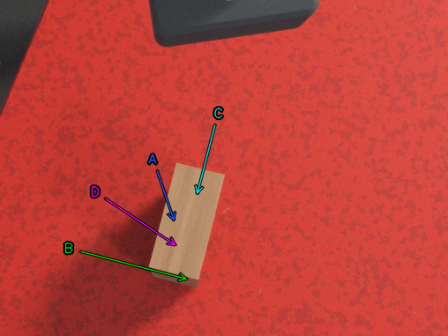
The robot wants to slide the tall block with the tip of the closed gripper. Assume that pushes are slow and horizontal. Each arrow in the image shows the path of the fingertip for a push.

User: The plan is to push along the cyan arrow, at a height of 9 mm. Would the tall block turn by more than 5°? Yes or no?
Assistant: No
